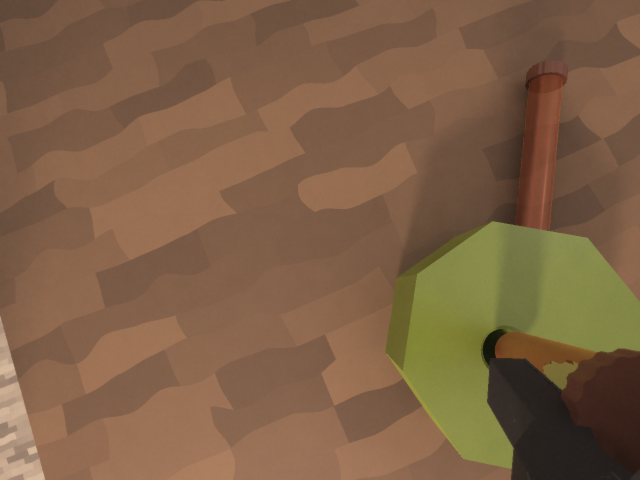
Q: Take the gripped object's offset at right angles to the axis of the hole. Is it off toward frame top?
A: Yes
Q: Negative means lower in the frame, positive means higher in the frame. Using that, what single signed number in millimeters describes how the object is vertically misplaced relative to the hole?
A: +1 mm
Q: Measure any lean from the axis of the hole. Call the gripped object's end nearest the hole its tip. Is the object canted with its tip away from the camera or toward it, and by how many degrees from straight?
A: Tip away from the camera, 17°
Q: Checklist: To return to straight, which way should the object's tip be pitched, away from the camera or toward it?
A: The tip should be pitched 17° toward the camera.
